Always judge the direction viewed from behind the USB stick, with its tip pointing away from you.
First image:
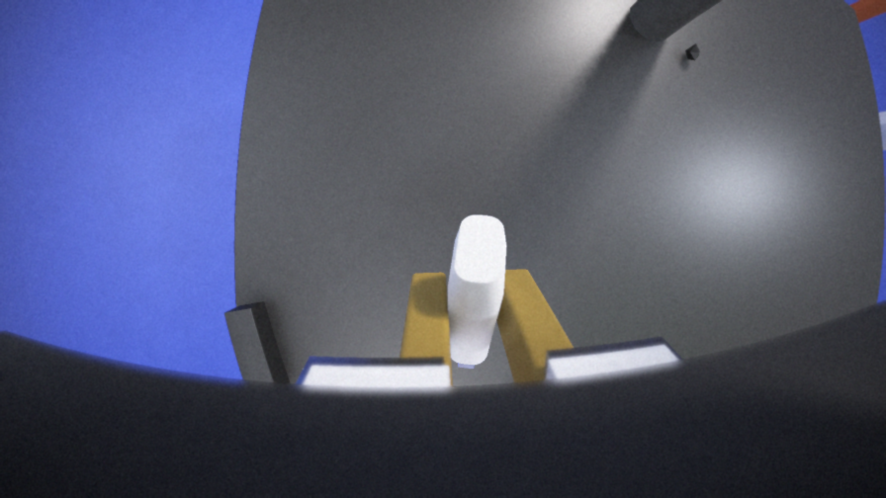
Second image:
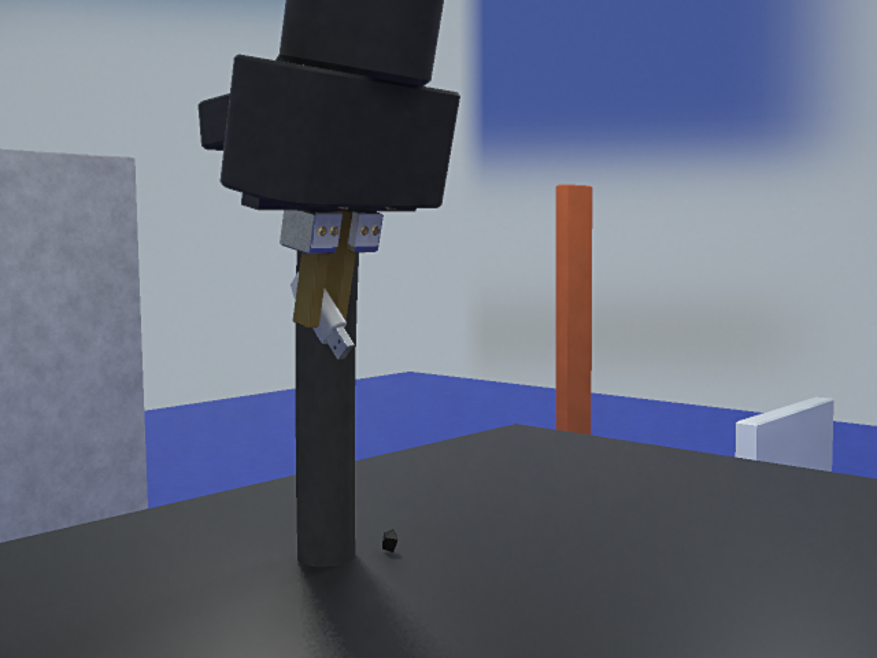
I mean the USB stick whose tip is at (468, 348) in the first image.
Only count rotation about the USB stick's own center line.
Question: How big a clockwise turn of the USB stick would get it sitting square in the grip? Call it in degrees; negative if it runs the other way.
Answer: -10
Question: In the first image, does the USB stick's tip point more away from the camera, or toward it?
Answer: away
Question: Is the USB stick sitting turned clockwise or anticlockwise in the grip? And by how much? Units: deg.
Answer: clockwise, 10°
